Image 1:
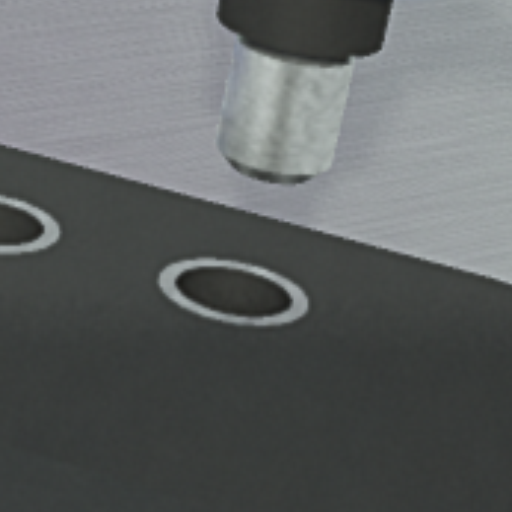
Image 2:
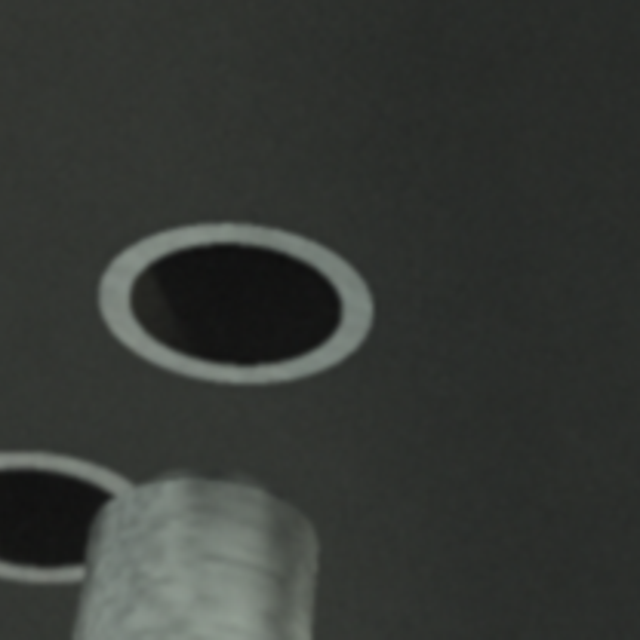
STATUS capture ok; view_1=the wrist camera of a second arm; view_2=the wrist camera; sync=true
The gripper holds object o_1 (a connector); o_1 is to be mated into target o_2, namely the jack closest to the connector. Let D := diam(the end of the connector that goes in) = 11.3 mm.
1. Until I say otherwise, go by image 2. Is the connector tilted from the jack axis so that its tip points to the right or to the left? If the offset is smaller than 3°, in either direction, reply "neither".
neither
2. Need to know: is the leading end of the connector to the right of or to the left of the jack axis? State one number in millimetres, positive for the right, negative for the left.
-0.1
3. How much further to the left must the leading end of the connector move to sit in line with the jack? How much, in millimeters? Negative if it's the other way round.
-0.1
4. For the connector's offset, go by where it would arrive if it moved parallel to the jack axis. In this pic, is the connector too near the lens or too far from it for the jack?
Too near
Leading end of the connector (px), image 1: (269, 168)
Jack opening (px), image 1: (233, 291)
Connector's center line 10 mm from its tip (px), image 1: (290, 69)
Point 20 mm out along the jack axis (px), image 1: (272, 99)
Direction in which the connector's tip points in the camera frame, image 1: [-0.16, 0.89, 0.43]
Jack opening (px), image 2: (236, 305)
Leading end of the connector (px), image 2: (208, 511)
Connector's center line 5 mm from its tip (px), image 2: (197, 602)
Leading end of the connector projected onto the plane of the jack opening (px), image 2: (235, 293)
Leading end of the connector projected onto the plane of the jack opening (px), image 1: (244, 292)
